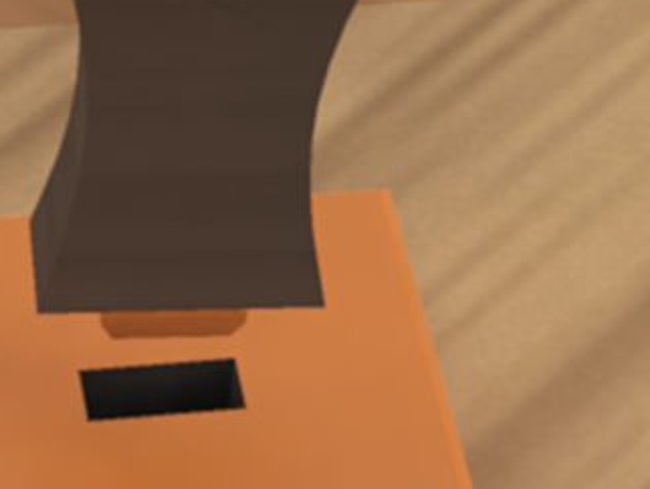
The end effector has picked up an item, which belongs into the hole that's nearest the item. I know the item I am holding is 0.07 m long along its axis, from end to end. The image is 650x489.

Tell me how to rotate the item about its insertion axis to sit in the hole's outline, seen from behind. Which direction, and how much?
Counterclockwise, 4 degrees
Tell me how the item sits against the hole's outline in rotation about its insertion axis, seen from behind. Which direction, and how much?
Clockwise, 4 degrees
